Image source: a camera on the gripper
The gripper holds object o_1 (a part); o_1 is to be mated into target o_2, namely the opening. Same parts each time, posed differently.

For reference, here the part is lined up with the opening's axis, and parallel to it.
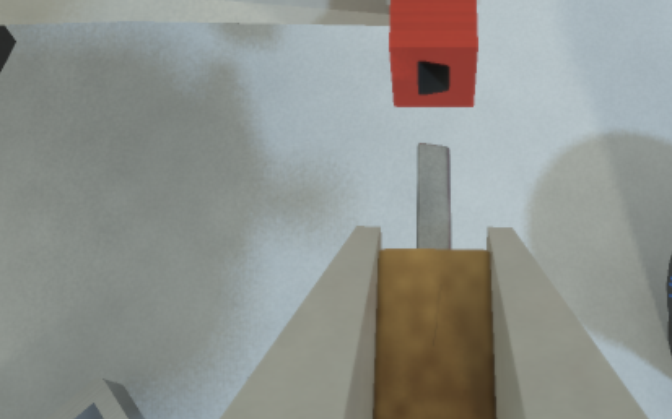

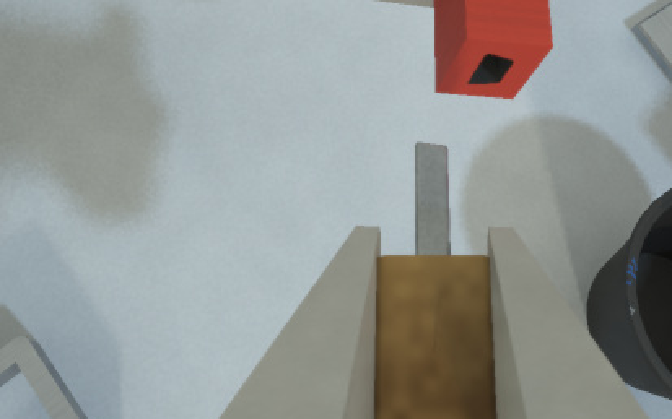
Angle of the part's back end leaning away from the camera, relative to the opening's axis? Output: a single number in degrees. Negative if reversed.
0.0
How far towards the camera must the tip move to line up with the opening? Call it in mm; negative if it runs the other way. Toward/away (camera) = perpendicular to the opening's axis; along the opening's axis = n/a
-1
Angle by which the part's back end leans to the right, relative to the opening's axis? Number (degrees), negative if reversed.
0.0
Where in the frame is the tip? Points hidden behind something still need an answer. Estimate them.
(431, 155)
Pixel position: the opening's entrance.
(491, 70)
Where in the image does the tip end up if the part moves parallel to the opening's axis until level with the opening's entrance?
(430, 68)

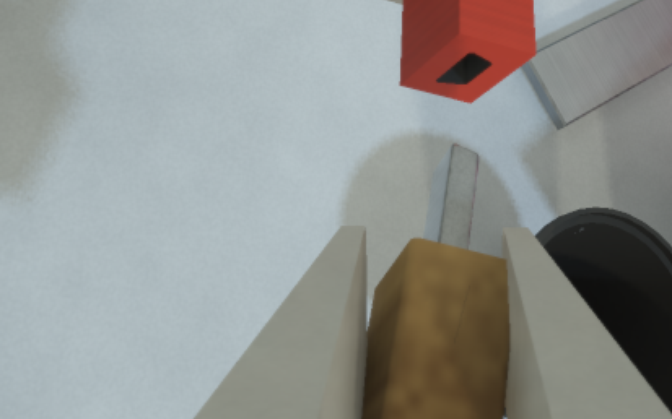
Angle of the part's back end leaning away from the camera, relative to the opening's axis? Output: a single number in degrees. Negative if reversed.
-4.2
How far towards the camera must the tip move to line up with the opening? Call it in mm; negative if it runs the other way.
2
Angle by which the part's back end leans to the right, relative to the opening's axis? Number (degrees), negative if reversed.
-7.3
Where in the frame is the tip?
(457, 161)
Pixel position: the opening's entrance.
(465, 70)
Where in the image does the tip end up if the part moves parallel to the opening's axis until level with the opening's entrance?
(457, 76)
